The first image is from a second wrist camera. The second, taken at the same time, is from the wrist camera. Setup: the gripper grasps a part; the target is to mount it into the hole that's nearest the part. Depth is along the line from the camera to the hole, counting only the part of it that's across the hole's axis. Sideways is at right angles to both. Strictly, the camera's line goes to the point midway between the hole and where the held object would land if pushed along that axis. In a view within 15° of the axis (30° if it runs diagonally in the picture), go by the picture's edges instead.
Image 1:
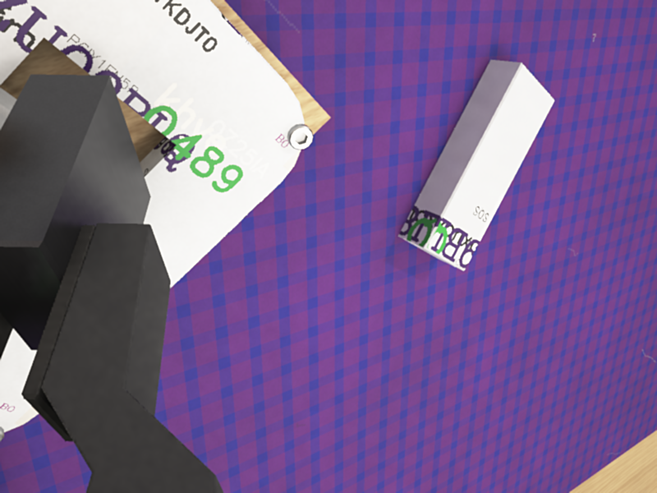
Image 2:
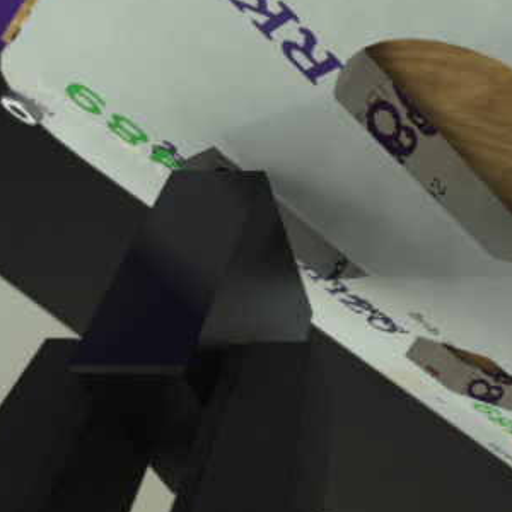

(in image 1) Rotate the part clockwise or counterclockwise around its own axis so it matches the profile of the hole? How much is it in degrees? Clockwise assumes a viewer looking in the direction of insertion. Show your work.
Across its leading end, its midline runs from [65, 139] to [130, 140]
Matched to the hole, that would run from [78, 153] to [118, 125]
So it's rolled about 36° clockwise
Answer: Counterclockwise, 36°
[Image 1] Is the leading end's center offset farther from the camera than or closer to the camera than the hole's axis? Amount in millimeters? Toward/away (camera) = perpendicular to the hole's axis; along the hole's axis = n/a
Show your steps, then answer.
Image 1: leading end at [98, 139], hole at [90, 122]
Image 2: leading end at [251, 246], hole at [276, 222]
Let g be the gap along the axis, d the offset away from image 1's camera, and s the offset to the right in image 1
s ≈ 0.9 mm
In image 1 it looks 3.0 mm out along the axis: 0.38 g + 0.92 d - 0.01 s = 3.0
In image 2 it looks 5.1 mm out along the axis: 0.93 g - 0.33 d + 0.17 s = 5.1
Solving: g = 5.7 mm, d = 0.9 mm
Answer: Farther, 0.9 mm
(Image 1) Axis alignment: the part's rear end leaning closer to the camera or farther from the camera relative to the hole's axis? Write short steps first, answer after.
Leading end at [98, 139]
30 mm back along its center line: [44, 279]
If it were straight, that would be at [110, 229]
The difference has a component of 54.7 px farther from the camera
At about 5.91 px/mm, that's 54.7 / 5.91 = 9.3 mm
Its rear end leans asin(9.3 / 30) = 18° that way, so its leading end points closer to the camera
Answer: Farther
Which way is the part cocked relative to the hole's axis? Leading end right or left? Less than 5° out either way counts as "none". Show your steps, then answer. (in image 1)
Leading end at [98, 139]
30 mm back along its center line: [44, 279]
If it were straight, that would be at [110, 229]
The difference has a component of 74.7 px left
At about 7.75 px/mm, that's 74.7 / 7.75 = 9.6 mm
Its rear end leans asin(9.6 / 30) = 19° that way, so its leading end points right
Answer: Right
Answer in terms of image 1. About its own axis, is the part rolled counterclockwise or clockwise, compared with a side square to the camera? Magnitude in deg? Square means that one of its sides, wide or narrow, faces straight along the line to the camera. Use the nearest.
Counterclockwise, 31°
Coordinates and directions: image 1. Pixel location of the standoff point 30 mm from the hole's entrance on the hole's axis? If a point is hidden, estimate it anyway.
[100, 204]
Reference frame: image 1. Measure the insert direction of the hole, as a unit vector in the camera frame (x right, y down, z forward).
[-0.36, -0.55, 0.76]
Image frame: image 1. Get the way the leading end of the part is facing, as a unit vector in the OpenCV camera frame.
[0.01, -0.78, 0.62]
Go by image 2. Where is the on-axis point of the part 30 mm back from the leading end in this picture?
[188, 411]
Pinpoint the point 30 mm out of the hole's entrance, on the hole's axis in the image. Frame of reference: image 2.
[167, 392]
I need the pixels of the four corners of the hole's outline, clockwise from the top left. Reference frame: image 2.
[175, 164], [213, 145], [370, 276], [325, 281]
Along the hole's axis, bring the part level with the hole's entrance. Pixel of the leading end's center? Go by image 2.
[270, 217]
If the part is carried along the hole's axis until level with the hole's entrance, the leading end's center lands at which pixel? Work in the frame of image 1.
[96, 127]
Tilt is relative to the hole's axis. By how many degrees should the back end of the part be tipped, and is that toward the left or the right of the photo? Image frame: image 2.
8°, toward the left.
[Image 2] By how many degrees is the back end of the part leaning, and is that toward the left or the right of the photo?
8°, toward the right.
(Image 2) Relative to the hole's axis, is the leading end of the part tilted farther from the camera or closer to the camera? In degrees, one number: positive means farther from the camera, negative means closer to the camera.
25
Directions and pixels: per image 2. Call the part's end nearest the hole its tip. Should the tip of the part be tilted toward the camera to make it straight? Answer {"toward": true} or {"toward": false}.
{"toward": true}
